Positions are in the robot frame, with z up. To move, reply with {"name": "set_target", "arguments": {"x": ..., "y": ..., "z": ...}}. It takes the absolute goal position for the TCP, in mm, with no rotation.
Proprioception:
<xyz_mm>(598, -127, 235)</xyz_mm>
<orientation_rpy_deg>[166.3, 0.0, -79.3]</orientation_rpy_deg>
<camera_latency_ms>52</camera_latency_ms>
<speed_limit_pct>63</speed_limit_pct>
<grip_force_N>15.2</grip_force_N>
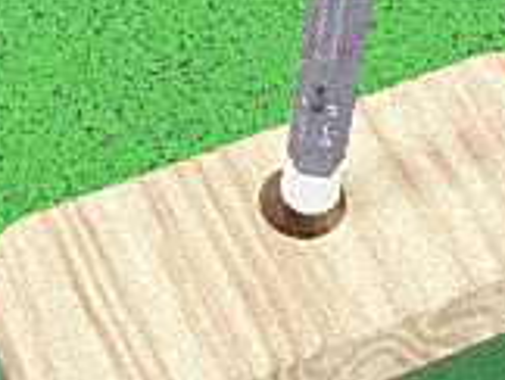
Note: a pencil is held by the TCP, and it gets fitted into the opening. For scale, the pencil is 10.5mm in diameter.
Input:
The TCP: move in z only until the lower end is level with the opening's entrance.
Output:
{"name": "set_target", "arguments": {"x": 598, "y": -127, "z": 229}}
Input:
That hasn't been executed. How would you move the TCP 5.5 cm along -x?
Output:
{"name": "set_target", "arguments": {"x": 543, "y": -127, "z": 235}}
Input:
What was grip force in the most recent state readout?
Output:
15.2 N
